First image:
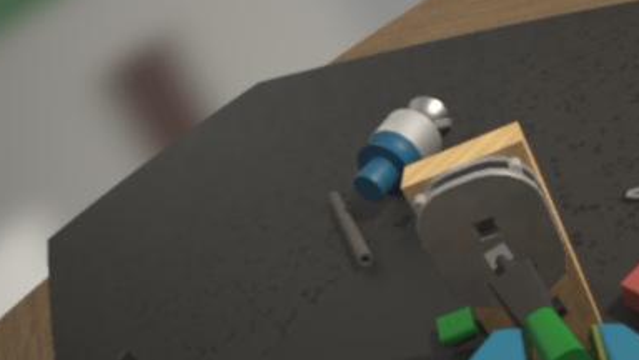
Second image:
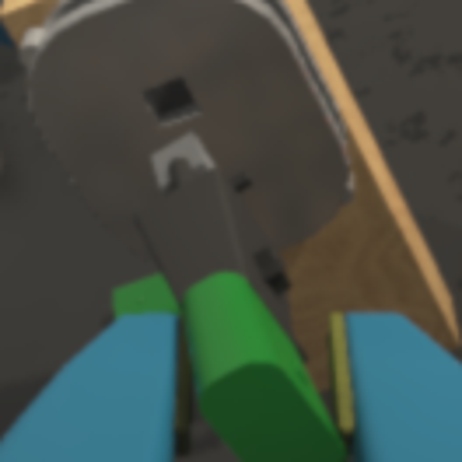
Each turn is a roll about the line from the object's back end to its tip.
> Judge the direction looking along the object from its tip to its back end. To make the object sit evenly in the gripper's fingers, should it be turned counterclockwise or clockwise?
counterclockwise
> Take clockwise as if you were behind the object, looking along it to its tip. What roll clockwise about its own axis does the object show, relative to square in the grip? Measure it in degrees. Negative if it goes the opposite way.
-30
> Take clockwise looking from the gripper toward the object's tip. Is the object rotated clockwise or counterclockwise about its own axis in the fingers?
counterclockwise
